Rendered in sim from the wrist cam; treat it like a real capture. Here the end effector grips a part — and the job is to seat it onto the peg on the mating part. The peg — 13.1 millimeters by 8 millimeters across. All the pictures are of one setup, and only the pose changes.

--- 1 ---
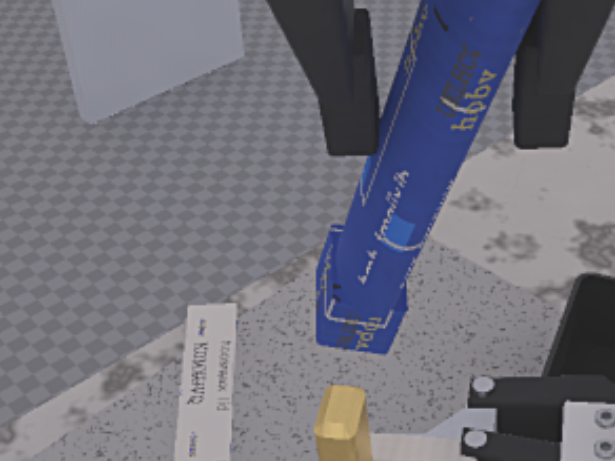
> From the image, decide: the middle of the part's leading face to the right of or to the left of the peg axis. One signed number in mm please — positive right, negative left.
4.1
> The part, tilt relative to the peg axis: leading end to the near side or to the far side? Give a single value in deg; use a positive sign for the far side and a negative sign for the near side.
7
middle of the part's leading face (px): [350, 311]
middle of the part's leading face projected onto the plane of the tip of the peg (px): [361, 408]
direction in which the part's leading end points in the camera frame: [-0.25, 0.65, 0.72]

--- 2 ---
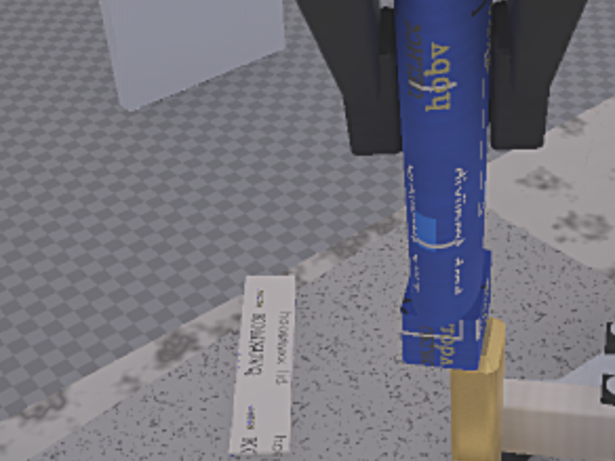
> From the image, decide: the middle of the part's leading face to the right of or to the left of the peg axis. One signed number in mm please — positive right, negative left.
-5.0
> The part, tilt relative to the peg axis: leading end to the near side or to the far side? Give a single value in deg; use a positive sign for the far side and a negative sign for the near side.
0
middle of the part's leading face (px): [447, 331]
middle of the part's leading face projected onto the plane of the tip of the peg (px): [447, 332]
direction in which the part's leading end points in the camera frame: [0.08, 0.74, 0.67]

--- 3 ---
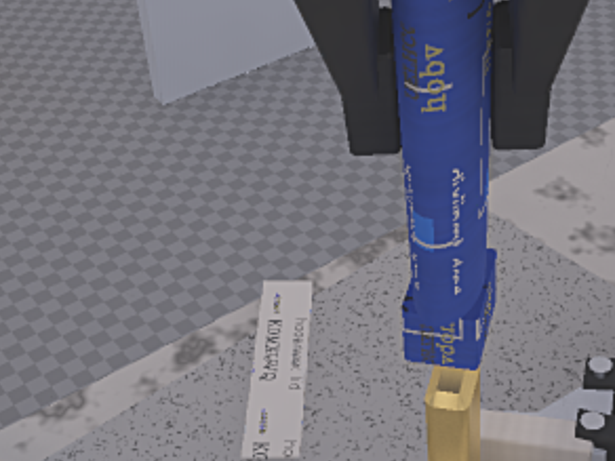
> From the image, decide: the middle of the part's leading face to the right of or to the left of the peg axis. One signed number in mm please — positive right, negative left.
-0.1
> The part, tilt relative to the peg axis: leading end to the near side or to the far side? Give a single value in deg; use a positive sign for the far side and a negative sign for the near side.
0
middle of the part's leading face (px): [451, 329]
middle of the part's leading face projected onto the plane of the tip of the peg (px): [452, 373]
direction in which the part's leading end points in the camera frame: [0.09, 0.73, 0.68]
